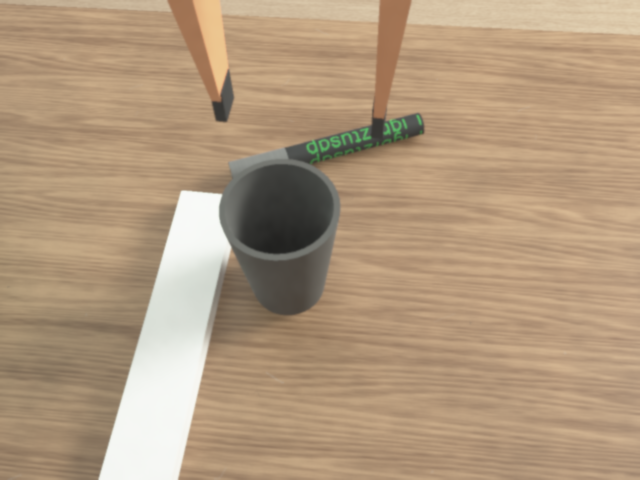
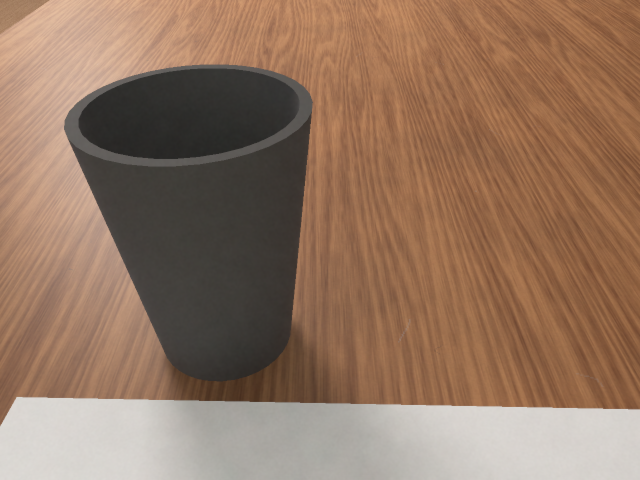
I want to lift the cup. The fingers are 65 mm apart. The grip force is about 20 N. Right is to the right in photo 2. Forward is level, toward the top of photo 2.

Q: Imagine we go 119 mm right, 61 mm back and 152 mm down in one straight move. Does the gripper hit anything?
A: Yes
